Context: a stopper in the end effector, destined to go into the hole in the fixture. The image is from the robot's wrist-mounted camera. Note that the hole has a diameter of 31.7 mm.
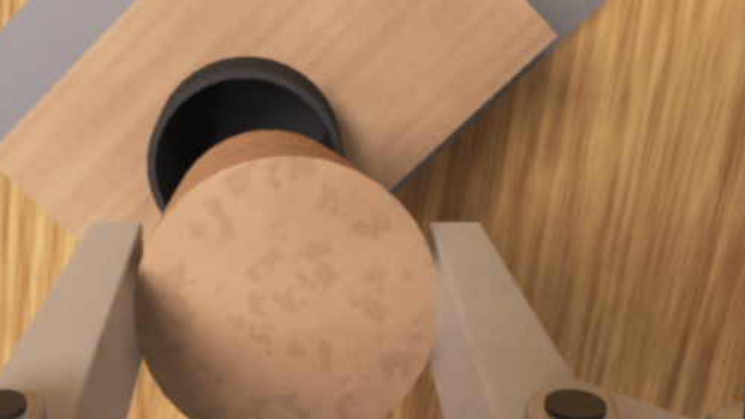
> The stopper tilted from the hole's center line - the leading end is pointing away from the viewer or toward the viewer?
Away
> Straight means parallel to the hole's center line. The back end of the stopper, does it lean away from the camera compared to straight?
No
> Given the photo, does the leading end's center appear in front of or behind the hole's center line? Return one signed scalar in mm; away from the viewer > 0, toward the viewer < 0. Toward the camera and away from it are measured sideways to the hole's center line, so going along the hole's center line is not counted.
-1
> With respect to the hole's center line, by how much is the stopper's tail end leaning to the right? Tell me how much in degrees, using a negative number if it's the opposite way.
+2.7
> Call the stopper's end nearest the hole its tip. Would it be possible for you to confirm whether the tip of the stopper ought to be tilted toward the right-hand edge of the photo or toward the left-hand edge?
It ought to be tilted toward the right-hand edge.
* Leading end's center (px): (269, 228)
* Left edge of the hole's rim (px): (155, 160)
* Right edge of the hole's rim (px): (335, 175)
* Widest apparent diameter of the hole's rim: 181 px
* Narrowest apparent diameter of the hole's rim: 174 px
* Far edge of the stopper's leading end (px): (261, 323)
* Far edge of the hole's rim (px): (239, 252)
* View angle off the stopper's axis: 11.3 deg
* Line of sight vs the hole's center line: 15.2 deg
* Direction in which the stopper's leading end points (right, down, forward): [-0.06, -0.21, 0.98]
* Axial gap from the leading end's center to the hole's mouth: 35 mm
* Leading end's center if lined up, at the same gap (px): (238, 229)
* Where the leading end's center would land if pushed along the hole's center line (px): (271, 166)
